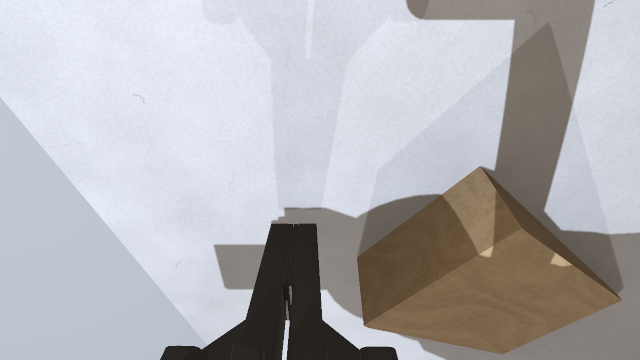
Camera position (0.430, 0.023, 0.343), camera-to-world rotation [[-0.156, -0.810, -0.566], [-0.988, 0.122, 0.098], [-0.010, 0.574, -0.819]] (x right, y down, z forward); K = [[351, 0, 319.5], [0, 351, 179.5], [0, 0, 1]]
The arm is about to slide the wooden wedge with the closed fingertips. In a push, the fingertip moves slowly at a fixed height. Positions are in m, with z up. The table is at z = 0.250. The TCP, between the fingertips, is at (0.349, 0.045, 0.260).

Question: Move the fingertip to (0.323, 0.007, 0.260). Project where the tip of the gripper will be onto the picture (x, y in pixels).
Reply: (413, 280)

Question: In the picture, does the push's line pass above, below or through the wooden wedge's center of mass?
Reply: Below it

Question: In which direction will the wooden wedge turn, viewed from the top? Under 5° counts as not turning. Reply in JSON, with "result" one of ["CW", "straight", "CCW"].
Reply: {"result": "CCW"}
